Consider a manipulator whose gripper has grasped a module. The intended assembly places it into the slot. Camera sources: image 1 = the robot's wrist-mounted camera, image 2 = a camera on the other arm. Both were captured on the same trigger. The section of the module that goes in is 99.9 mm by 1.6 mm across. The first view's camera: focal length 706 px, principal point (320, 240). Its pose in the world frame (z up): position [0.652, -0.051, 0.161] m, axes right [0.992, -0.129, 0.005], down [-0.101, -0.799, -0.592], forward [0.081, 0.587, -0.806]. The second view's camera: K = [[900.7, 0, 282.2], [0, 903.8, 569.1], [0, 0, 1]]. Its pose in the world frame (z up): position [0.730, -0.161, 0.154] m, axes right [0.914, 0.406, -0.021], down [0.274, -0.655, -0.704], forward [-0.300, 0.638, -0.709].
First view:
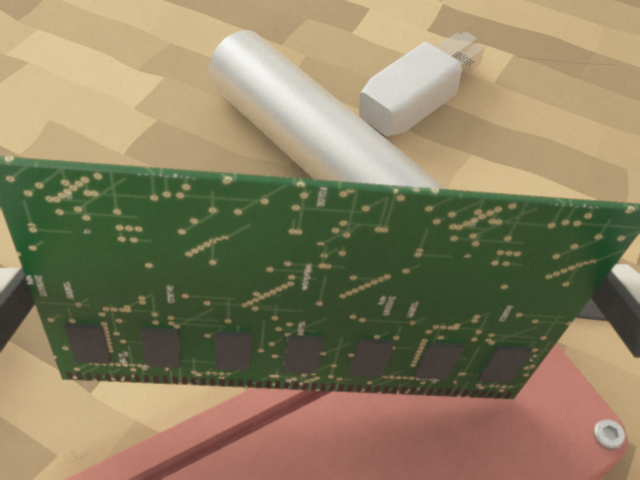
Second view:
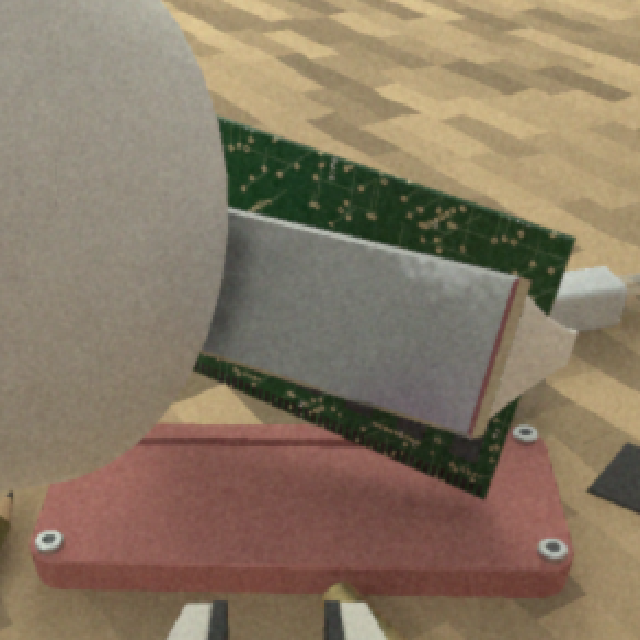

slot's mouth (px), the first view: (297, 401)
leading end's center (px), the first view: (295, 387)
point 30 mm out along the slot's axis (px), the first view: (294, 338)
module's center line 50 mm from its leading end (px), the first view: (322, 250)
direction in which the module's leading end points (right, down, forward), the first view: [-0.12, 0.62, 0.78]
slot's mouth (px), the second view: (307, 442)
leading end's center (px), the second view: (307, 420)
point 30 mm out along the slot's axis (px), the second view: (307, 341)
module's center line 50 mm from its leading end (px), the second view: (333, 235)
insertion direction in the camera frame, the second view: [0.02, 0.70, 0.71]
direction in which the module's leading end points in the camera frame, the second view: [-0.09, 0.68, 0.73]
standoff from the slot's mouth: 0.0068 m
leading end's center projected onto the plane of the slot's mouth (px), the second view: (307, 441)
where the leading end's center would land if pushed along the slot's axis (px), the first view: (295, 399)

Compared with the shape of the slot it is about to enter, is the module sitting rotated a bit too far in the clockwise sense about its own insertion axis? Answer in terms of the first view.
Yes

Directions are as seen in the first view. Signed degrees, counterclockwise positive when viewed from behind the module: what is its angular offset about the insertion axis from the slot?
-28

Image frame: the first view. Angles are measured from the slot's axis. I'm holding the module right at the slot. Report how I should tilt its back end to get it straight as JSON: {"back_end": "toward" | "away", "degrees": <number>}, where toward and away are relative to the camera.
{"back_end": "toward", "degrees": 2}

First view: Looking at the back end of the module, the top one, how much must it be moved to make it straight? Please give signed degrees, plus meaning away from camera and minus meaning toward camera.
-2°

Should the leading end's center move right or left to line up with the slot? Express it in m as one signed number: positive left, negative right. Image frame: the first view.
-0.0003

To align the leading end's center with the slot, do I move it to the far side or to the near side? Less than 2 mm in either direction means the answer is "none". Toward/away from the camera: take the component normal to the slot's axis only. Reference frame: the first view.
none

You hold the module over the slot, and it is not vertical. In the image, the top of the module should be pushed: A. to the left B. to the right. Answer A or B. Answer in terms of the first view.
A

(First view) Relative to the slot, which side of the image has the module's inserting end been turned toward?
Left
